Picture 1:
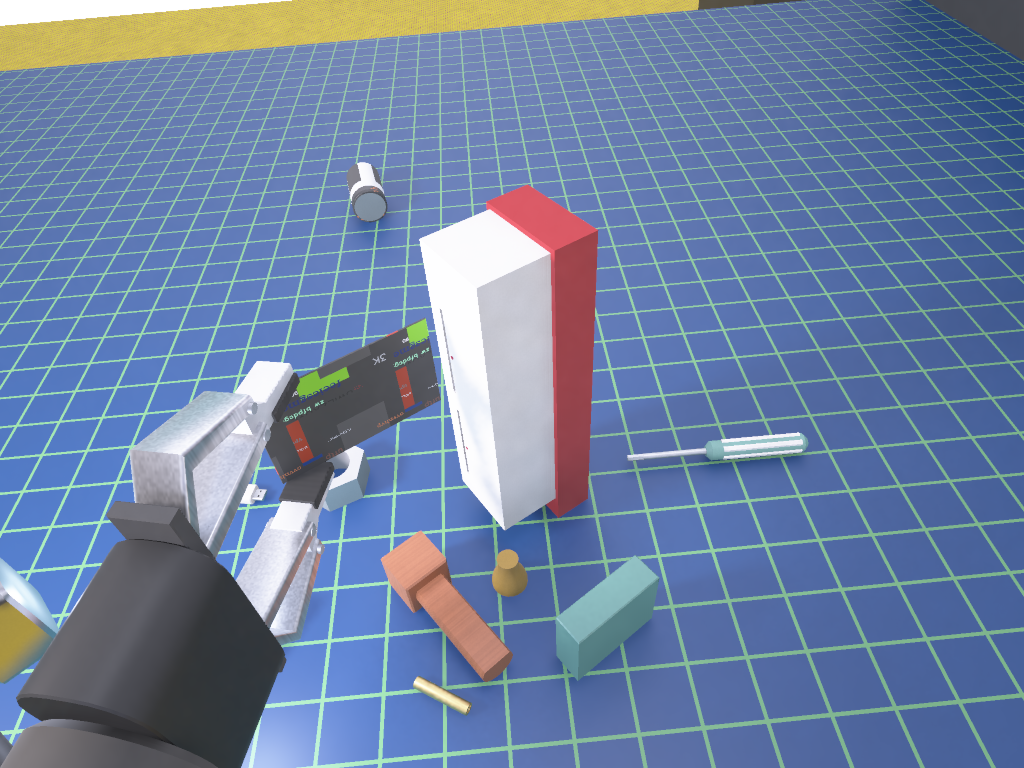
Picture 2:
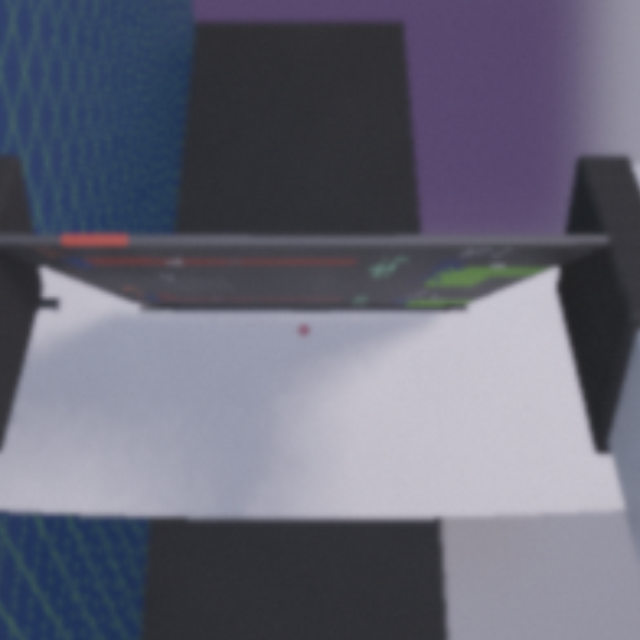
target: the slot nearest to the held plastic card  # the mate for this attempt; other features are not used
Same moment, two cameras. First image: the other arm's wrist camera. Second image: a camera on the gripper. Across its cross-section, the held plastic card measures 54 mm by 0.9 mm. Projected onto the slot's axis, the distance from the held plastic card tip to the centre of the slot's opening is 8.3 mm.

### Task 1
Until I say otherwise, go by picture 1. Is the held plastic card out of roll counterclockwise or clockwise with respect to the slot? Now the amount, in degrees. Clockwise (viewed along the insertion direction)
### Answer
0°
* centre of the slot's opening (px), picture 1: [448, 353]
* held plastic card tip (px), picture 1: [433, 360]
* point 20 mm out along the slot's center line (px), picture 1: [412, 371]
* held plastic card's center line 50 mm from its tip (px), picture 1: [339, 408]
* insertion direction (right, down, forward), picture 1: [0.81, -0.44, 0.37]
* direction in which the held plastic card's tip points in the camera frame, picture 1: [0.81, -0.45, 0.38]
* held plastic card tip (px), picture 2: [301, 302]
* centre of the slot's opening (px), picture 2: [303, 306]
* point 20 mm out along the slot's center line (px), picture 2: [303, 297]
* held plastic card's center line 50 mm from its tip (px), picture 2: [299, 276]
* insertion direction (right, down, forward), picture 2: [0.00, 0.17, 0.98]
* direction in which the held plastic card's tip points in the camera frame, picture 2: [0.00, 0.17, 0.99]
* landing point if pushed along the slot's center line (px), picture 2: [302, 305]
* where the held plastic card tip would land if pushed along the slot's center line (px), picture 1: [448, 353]
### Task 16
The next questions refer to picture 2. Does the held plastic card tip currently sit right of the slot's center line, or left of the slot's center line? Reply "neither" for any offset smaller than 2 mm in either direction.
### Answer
neither
